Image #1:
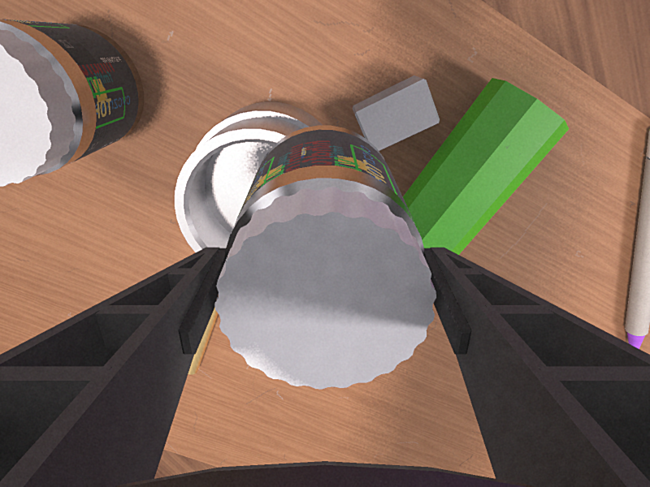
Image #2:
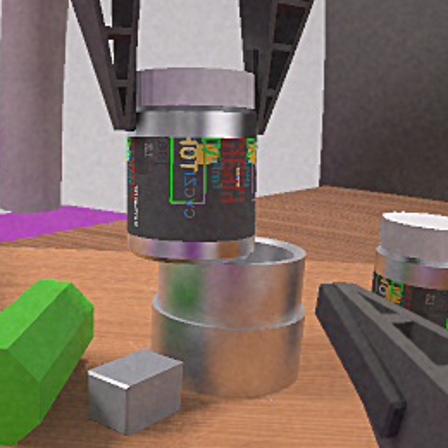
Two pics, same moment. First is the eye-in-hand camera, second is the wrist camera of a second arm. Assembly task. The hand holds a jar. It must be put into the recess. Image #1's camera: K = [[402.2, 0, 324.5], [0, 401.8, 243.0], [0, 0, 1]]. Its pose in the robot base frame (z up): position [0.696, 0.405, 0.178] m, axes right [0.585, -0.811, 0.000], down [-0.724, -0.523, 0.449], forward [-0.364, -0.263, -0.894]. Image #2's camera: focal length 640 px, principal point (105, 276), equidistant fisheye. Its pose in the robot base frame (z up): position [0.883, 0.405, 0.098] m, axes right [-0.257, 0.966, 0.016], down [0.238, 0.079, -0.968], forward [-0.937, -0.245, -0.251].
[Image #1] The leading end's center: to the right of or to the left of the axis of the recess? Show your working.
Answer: Leading end at (323, 193), recess at (257, 213)
Gap along the axis ≈ 0.9 mm
Pushed straight in, it lands at (323, 192)
Its miss has a component of 60.0 px to the right
Scale that way ≈ 2.94 px/mm
Offset = 60.0 / 2.94 = 20.4 mm
=> right
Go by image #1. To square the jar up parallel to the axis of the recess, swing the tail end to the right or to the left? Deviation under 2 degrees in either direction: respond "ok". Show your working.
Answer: Leading end at (323, 193)
50 mm back along its center line: (325, 274)
If it were straight, that would be at (323, 268)
The difference has a component of 3.8 px to the right
At about 4.4 px/mm, that's 3.8 / 4.4 = 0.9 mm
Its tail end leans asin(0.9 / 50) = 1° that way, so its leading end points to the left
=> ok
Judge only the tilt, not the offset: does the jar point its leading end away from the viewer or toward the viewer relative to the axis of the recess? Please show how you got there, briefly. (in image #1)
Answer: If it were straight, the jar would be seen about 20° from end-on
It's seen about 22° from end-on
Its tail end leans 22 - 20 = 2° away from the viewer, so its leading end points toward the viewer
=> toward
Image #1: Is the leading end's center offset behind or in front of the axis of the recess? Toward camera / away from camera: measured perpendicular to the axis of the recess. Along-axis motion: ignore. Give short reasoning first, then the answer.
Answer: Image #1: leading end at (323, 193), recess at (257, 213)
Image #2: leading end at (190, 252), recess at (232, 247)
Let g be the gap along the axis, d the offset away from image #1's camera, and s the offset to the right in image #1
s ≈ 20.4 mm
In image #1 it looks -14.3 mm out along the axis: 0.41 g + 0.9 d - 0.16 s = -14.3
In image #2 it looks -2.8 mm out along the axis: 0.98 g + 0.19 d - 0.07 s = -2.8
Solving: g = 1.1 mm, d = -12.8 mm
=> in front
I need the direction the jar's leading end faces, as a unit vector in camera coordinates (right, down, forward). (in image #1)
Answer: [-0.01, -0.48, 0.88]
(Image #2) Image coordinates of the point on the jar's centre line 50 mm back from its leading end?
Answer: (192, 111)
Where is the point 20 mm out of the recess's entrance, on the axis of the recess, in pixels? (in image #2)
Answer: (235, 195)
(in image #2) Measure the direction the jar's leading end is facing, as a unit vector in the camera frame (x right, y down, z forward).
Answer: [0.01, 0.98, 0.22]
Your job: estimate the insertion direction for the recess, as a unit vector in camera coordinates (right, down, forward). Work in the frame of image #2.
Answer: [-0.02, 0.97, 0.25]
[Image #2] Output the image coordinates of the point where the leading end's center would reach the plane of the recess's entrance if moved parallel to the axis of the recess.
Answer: (190, 255)
